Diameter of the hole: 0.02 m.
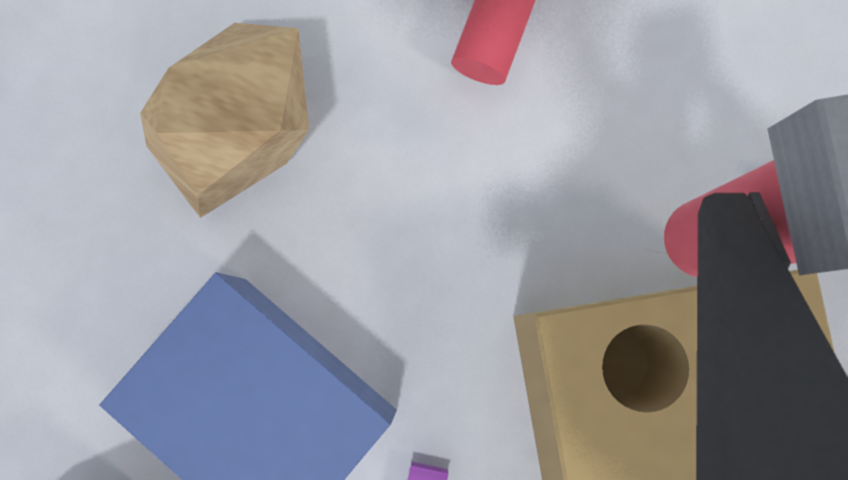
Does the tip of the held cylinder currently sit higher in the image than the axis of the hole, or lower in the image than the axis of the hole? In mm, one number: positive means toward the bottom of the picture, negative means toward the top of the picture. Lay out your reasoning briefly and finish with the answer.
Tip at x=703, y=238, hole at x=645, y=368
Gap along the axis ≈ 15.8 mm
Pushed straight in, it lands at x=679, y=246
Its miss has a component of 119.4 px toward the top of the picture
Scale that way ≈ 4.35 px/mm
Offset = 119.4 / 4.35 = 27.4 mm
Answer: -27.4

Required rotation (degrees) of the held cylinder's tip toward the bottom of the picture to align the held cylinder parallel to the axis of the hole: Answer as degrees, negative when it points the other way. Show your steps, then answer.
Tip at x=703, y=238
50 mm back along its center line: x=821, y=200
If it were straight, that would be at x=825, y=200
The difference has a component of 0.1 px toward the top of the picture
At about 6.8 px/mm, that's 0.1 / 6.8 = 0.0 mm
Its back end leans asin(0.0 / 50) = 0° that way
Answer: 0

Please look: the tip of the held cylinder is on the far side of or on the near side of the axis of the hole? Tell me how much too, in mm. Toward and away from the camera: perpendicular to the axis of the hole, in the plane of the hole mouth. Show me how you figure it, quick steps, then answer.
Tip at x=703, y=238, hole at x=645, y=368
Gap along the axis ≈ 15.8 mm
Pushed straight in, it lands at x=679, y=246
Its miss has a component of 45.9 px to the far side
Scale that way ≈ 4.32 px/mm
Offset = 45.9 / 4.32 = 10.6 mm
Answer: 10.6 mm to the far side
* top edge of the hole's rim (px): x=641, y=324
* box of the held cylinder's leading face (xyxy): [663, 199, 743, 277]
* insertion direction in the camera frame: [0.00, 0.10, 0.99]
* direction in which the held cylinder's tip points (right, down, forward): [0.01, 0.10, 0.99]
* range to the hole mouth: 18.2 cm
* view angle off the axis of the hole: 16°
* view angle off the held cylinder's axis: 20°
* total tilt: 1°
